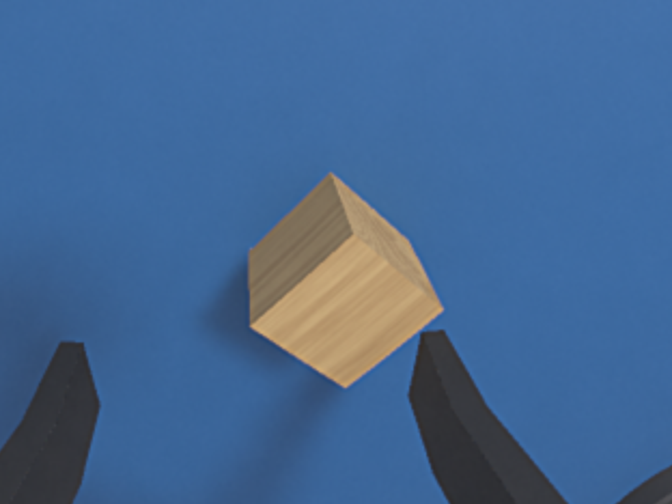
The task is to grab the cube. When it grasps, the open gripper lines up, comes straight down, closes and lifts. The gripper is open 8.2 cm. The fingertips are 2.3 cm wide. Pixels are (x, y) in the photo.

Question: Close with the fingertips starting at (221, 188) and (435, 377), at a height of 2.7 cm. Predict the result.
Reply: It's held firmly, and lifts cleanly.
